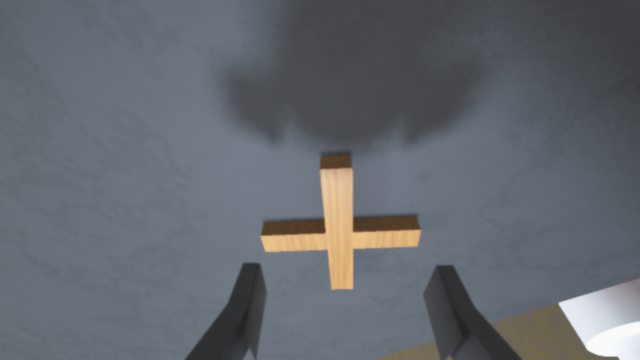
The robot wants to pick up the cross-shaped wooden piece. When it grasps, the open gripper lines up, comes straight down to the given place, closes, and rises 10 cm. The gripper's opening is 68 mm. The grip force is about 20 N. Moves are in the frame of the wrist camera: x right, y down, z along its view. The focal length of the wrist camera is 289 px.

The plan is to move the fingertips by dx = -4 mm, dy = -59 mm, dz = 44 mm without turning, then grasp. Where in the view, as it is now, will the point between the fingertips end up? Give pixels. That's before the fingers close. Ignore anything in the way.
[331, 148]

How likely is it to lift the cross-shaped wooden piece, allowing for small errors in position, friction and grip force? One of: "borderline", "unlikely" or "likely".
unlikely
